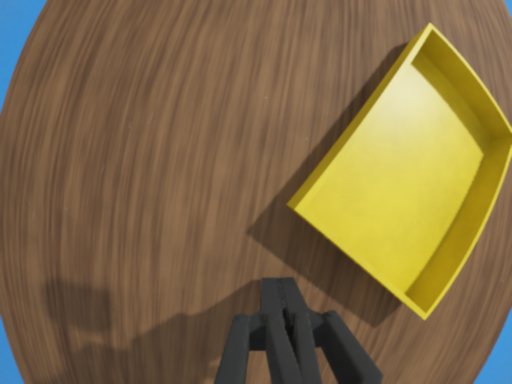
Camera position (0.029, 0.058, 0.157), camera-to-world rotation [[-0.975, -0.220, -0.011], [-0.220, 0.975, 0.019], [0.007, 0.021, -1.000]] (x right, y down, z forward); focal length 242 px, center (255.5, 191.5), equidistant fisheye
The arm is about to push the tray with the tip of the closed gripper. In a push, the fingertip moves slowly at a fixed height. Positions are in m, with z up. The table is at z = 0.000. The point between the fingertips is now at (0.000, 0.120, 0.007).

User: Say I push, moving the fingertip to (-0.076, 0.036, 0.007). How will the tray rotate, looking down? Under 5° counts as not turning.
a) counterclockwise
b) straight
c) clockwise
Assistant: b
